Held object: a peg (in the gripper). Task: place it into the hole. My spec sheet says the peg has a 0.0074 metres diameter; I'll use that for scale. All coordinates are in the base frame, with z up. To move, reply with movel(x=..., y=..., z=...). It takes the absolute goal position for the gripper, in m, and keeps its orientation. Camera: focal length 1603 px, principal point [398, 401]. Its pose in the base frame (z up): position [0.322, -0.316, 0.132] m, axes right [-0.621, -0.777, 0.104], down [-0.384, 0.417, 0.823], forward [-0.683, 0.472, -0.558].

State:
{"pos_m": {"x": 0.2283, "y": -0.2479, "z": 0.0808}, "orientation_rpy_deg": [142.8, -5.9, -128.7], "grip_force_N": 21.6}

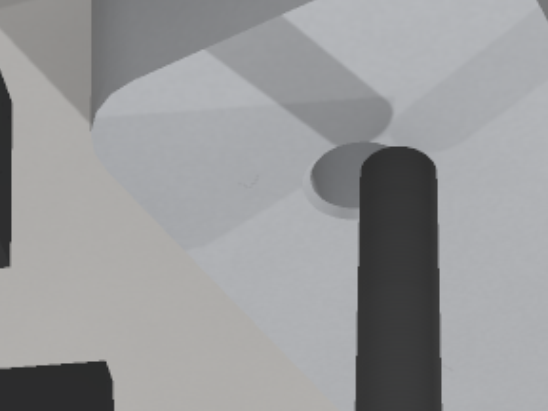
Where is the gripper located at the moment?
{"x": 0.2283, "y": -0.2479, "z": 0.0808}

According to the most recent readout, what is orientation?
[142.8, -5.9, -128.7]

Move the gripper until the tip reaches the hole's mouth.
movel(x=0.2274, y=-0.2426, z=0.0778)
